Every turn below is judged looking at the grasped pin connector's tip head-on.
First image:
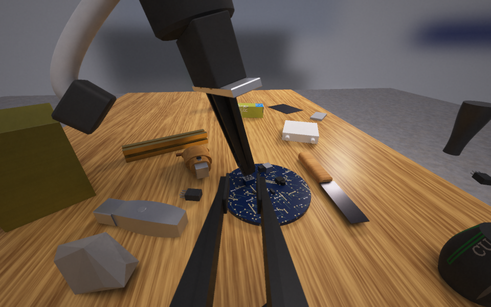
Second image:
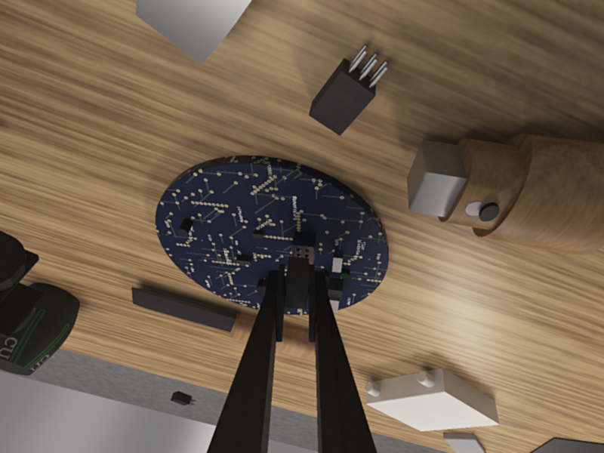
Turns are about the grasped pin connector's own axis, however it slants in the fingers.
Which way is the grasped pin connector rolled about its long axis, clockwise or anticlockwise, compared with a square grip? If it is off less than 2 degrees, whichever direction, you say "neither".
Anticlockwise

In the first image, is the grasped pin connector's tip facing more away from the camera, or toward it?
Away
